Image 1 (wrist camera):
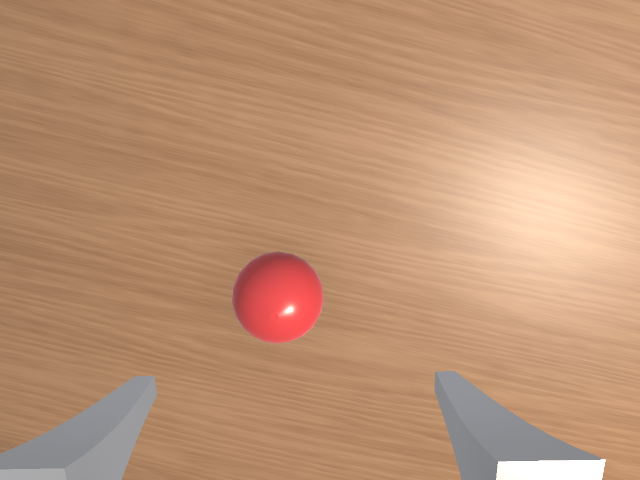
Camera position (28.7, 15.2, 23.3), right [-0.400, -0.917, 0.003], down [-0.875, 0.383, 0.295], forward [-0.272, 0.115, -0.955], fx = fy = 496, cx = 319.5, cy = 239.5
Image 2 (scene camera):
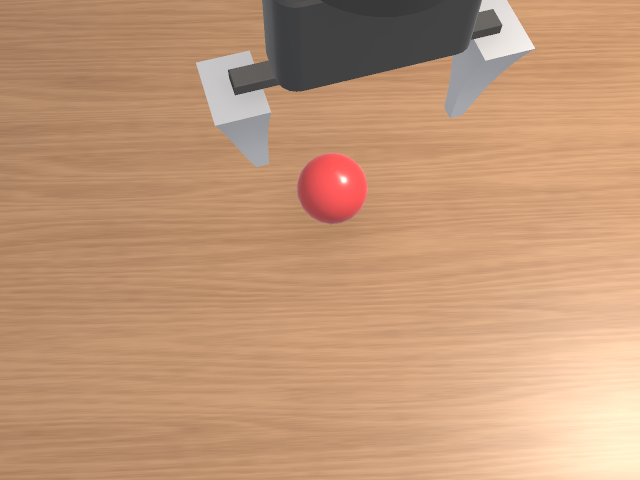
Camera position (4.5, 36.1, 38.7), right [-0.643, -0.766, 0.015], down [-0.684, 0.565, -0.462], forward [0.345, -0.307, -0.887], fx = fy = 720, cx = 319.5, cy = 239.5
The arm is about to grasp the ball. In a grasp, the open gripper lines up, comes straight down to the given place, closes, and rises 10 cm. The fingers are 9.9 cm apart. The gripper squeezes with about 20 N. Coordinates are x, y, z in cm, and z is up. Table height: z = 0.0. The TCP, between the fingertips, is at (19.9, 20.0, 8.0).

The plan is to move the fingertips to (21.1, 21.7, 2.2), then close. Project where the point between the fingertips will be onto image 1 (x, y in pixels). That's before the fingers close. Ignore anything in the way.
(256, 302)

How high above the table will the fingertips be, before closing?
2.2 cm

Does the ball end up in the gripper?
Yes

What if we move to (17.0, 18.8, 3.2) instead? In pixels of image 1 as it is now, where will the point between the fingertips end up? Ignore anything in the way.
(349, 364)

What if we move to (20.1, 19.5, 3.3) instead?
(308, 314)

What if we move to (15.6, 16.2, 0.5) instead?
(404, 339)

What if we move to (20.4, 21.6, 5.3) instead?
(257, 347)
